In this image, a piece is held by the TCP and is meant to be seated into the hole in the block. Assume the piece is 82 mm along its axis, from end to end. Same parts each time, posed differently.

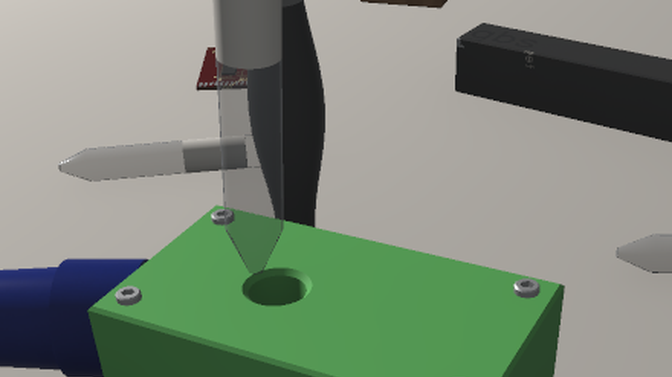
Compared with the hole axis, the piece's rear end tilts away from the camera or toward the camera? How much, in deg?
2 degrees toward
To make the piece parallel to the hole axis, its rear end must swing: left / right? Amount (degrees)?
4 degrees left
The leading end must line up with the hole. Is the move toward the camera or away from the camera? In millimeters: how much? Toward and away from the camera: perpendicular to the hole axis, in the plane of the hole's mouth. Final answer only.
1.7 mm toward
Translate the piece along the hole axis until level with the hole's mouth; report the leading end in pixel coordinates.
(257, 283)

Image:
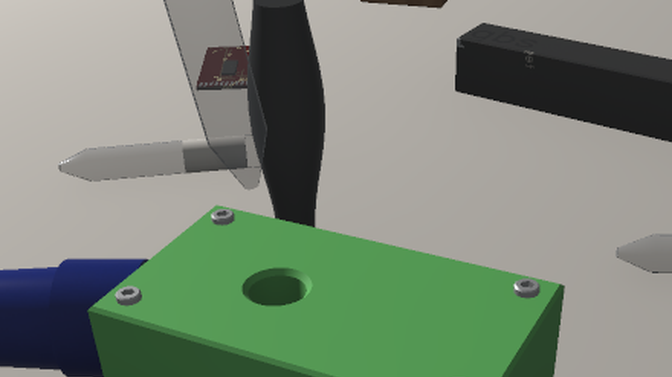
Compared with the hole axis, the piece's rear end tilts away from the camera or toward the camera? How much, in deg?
3 degrees away
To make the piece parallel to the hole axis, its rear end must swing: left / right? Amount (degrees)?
9 degrees right
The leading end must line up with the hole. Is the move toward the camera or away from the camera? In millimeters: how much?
2.2 mm toward
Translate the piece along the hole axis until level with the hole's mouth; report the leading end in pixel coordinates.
(262, 281)

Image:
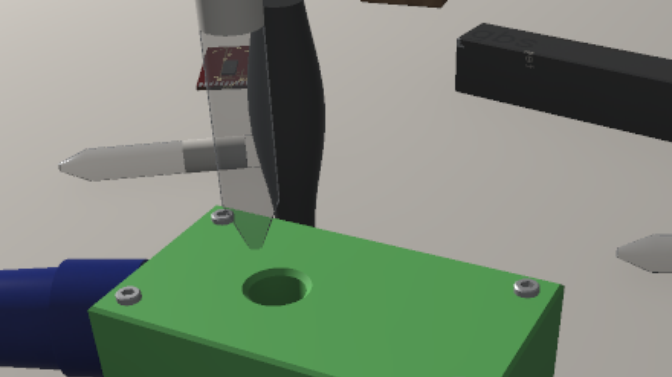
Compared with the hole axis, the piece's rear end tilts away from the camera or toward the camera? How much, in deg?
0 degrees
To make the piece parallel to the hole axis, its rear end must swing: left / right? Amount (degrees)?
0 degrees
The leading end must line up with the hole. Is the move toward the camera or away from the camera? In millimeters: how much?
4.4 mm toward
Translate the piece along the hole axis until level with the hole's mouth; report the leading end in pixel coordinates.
(258, 275)

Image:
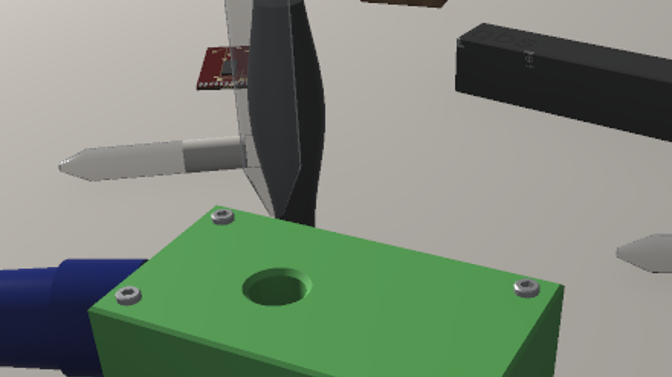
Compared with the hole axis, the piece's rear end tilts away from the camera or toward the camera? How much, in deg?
0 degrees
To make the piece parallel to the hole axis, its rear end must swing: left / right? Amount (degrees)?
0 degrees
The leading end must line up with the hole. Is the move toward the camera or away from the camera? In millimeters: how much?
7.2 mm toward
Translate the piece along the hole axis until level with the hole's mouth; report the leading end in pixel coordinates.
(281, 265)

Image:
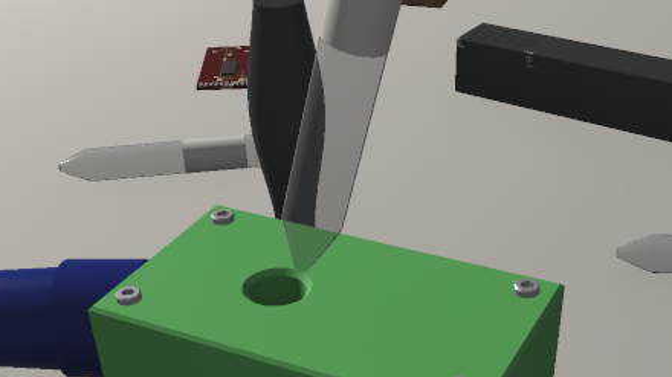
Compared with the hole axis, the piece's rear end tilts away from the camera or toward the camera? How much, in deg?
3 degrees toward
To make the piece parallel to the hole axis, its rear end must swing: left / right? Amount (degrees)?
15 degrees left
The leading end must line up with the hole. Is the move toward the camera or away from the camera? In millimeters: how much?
8.7 mm away
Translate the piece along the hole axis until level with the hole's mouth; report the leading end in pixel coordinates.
(304, 310)

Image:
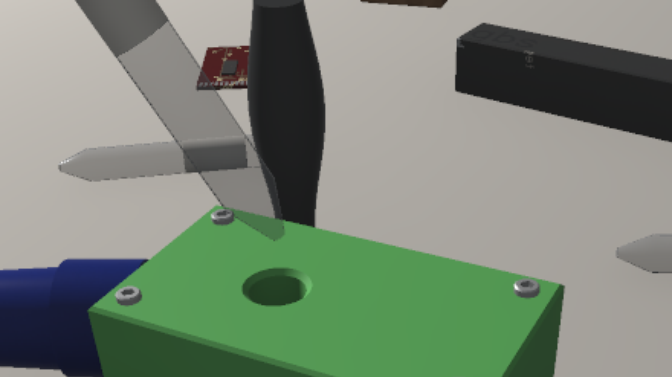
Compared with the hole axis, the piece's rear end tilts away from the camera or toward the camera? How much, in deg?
8 degrees away
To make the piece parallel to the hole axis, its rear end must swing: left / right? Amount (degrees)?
28 degrees right
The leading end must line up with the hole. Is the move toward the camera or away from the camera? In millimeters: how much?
1.4 mm toward
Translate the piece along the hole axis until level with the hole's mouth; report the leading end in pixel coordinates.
(283, 281)

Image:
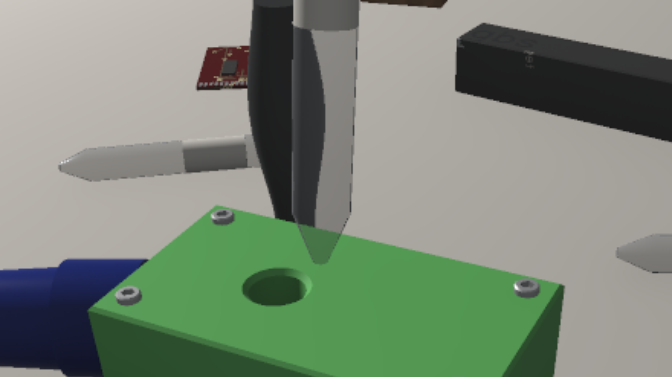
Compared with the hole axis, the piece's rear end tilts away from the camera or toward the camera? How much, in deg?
9 degrees away
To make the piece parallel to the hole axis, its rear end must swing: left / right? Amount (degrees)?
5 degrees left
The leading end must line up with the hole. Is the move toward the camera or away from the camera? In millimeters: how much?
2.5 mm away
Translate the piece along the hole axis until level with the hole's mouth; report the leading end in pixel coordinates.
(321, 290)

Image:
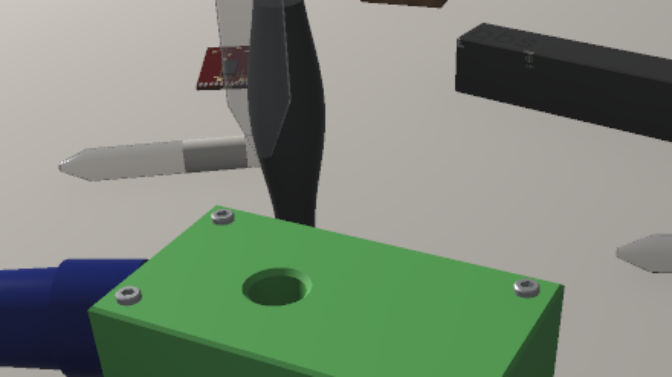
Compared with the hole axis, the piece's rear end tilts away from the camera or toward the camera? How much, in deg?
0 degrees
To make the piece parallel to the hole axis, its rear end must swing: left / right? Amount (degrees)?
0 degrees
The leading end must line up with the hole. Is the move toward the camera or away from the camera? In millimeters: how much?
0.0 mm
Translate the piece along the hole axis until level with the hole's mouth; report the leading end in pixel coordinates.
(277, 286)
